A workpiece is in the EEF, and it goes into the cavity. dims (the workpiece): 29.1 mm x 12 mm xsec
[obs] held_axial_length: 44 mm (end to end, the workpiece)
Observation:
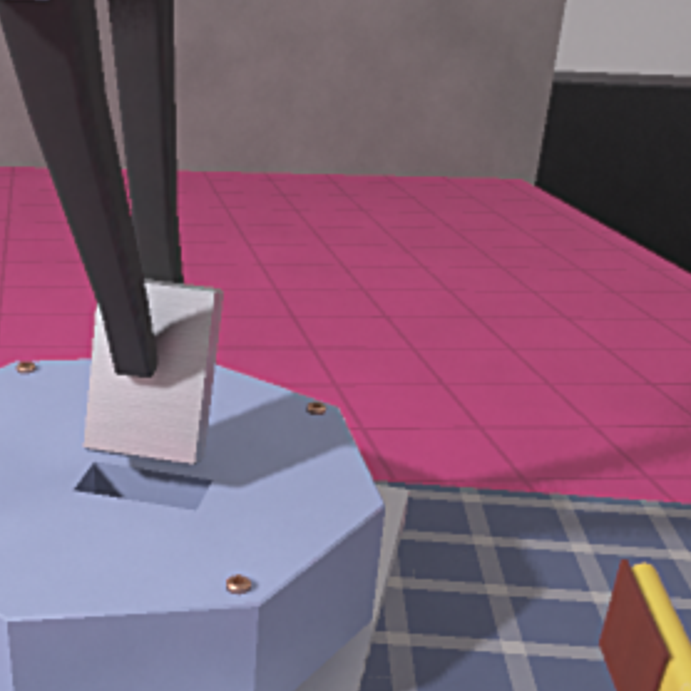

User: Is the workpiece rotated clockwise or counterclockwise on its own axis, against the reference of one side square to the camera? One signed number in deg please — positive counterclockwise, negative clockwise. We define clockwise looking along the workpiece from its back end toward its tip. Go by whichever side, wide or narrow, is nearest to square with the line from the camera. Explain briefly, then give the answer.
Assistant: Across its tip, its midline runs from [93, 448] to [195, 464]
Square to the camera, that would run from [91, 450] to [196, 462]
So it's rolled about 14° clockwise
Final answer: -14
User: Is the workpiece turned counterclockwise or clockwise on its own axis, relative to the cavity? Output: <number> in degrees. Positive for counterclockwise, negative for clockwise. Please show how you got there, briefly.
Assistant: Across its tip, its midline runs from [93, 448] to [195, 464]
Matched to the cavity, that would run from [94, 448] to [194, 464]
So it's rolled about 2° counterclockwise
Final answer: 2
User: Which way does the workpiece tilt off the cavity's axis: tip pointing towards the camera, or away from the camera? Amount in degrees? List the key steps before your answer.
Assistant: If it were straight, the workpiece would be seen about 61° from end-on
It's seen about 82° from end-on
Its back end leans 82 - 61 = 21° away from the camera, so its tip points towards the camera
Final answer: 21° towards
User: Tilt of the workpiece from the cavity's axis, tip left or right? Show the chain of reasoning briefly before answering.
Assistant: Tip at [144, 456]
30 mm back along its center line: [156, 339]
If it were straight, that would be at [142, 348]
The difference has a component of 14.5 px right
At about 4.04 px/mm, that's 14.5 / 4.04 = 3.6 mm
Its back end leans asin(3.6 / 30) = 7° that way, so its tip points left
Final answer: left
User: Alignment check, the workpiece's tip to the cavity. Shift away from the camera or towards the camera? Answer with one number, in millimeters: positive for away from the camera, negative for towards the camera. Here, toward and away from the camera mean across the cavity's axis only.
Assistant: -0.9
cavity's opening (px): [143, 485]
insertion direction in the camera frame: [-0.03, 0.83, 0.56]
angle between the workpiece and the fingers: 42°
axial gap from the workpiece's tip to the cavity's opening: 8.0 mm
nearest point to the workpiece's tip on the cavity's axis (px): [143, 458]
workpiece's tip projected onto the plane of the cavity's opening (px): [144, 483]
